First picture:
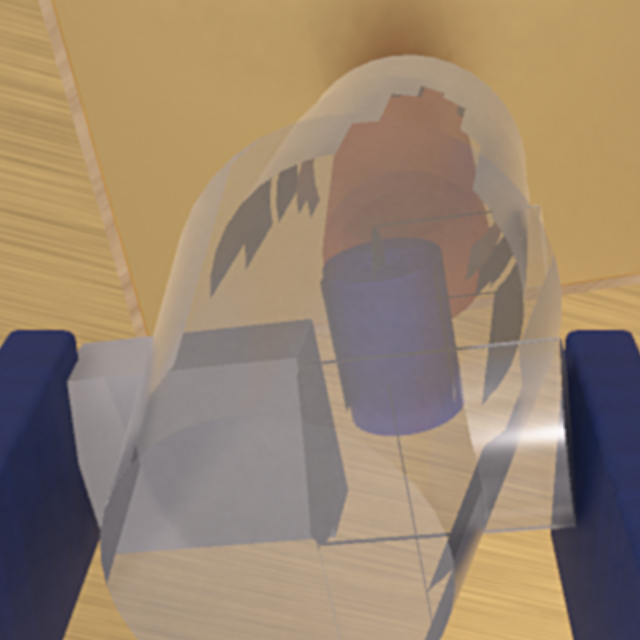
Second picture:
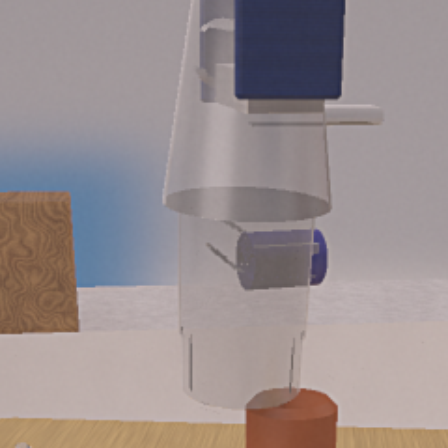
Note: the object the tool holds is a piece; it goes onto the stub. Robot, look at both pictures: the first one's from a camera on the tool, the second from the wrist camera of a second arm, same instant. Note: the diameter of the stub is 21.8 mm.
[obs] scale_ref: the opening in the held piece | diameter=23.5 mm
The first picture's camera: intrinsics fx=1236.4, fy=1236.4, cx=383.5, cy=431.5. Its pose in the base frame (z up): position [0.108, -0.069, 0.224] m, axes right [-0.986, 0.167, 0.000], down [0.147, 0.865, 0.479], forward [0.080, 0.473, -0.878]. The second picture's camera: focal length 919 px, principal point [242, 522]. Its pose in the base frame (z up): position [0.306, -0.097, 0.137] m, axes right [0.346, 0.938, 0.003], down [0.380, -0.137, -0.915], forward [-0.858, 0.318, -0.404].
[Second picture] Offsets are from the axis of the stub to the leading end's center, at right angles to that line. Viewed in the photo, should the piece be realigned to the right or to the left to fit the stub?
Right

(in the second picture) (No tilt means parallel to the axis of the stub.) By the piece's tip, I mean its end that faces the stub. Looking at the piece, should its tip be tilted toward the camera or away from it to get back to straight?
toward

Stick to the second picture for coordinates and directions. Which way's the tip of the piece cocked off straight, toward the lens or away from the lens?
Away

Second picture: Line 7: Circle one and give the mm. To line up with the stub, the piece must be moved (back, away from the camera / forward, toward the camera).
Back, away from the camera, 2 mm

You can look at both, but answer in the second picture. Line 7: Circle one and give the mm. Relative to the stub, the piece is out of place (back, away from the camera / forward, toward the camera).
Forward, toward the camera, 2 mm
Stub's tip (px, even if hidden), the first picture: [407, 259]
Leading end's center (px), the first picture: [410, 171]
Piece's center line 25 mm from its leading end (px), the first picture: [385, 246]
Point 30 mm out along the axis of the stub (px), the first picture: [412, 360]
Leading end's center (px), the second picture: [240, 386]
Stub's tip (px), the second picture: [291, 397]
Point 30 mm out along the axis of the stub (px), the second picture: [295, 266]
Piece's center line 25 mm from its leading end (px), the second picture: [244, 278]
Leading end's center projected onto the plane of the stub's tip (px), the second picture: [240, 400]
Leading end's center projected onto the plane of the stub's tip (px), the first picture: [410, 163]

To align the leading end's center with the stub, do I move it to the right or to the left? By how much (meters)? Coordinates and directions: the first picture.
0.001 m left

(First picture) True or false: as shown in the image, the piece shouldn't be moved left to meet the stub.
False
